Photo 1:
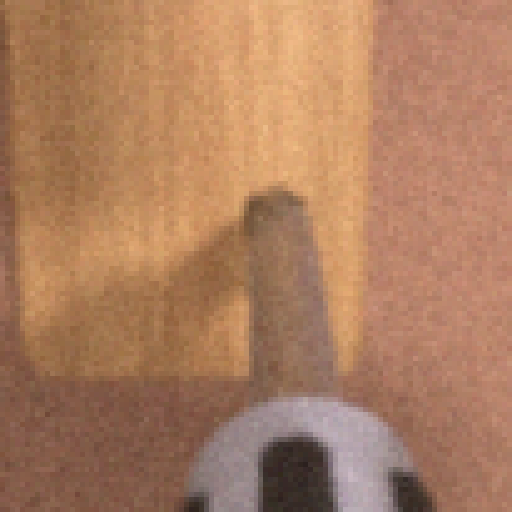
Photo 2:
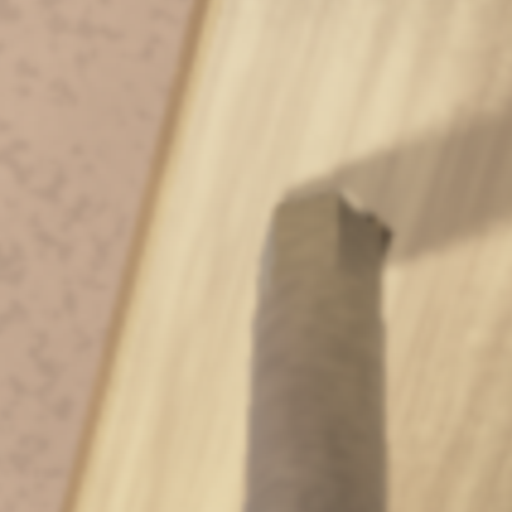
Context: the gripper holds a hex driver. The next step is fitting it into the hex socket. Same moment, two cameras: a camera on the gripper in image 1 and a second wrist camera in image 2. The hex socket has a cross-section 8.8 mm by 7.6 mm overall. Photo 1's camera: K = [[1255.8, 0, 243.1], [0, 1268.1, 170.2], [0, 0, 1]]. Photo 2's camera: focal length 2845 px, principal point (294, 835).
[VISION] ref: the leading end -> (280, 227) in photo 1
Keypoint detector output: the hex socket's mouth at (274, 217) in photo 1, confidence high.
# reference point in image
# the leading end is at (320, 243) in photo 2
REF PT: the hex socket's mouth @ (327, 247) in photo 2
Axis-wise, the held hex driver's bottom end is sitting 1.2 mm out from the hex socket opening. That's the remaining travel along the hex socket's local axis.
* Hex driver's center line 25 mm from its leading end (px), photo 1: (287, 311)
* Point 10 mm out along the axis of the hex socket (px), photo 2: (325, 331)
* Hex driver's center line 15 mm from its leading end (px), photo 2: (317, 372)
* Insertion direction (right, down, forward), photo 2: [0.02, -0.67, 0.75]
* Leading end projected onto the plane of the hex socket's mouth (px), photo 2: (320, 234)
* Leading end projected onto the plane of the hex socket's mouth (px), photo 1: (280, 224)
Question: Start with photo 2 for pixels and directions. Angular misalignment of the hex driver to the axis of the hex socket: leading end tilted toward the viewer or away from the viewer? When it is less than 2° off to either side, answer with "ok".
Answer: ok
